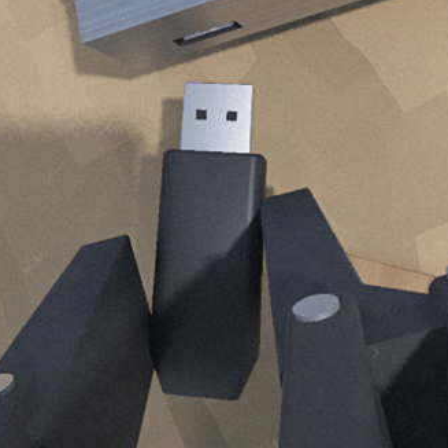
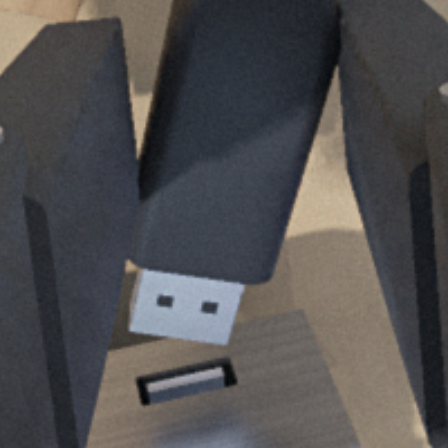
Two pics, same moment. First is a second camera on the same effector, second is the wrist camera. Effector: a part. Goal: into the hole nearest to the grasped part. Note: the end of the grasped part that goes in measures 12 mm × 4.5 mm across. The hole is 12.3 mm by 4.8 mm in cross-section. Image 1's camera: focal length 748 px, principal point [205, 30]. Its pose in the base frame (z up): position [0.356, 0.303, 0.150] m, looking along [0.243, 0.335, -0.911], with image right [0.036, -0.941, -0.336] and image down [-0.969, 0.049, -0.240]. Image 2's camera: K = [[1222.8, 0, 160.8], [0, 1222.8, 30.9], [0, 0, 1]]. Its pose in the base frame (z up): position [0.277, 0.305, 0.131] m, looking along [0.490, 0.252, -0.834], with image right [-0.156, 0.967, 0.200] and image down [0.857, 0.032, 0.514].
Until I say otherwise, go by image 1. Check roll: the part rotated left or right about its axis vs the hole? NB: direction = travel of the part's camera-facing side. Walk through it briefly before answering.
Across its tip, its midline runs from [186, 83] to [253, 86]
Matched to the hole, that would run from [188, 85] to [252, 84]
So it's rolled about 12° right
Answer: right
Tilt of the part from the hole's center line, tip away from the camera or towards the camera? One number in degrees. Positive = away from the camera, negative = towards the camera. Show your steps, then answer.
If it were straight, the part would be seen about 76° from end-on
It's seen about 80° from end-on
Its back end leans 80 - 76 = 4° away from the camera, so its tip points towards the camera
Answer: -4
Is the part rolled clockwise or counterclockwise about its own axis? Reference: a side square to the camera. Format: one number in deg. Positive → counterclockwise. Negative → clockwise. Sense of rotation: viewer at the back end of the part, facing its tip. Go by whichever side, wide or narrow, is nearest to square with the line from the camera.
7
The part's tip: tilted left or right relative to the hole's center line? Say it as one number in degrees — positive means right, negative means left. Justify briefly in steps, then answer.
Tip at [219, 85]
30 mm back along its center line: [209, 263]
If it were straight, that would be at [258, 259]
The difference has a component of 49.0 px left
At about 6.07 px/mm, that's 49.0 / 6.07 = 8.1 mm
Its back end leans asin(8.1 / 30) = 16° that way, so its tip points right
Answer: 16
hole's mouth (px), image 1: [207, 34]
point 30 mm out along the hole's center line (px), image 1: [244, 200]
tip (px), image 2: [178, 326]
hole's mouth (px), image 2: [186, 381]
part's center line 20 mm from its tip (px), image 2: [211, 196]
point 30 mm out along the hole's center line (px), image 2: [163, 197]
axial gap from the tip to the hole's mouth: 9.7 mm
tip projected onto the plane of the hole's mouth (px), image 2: [184, 381]
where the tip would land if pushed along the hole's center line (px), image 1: [208, 33]
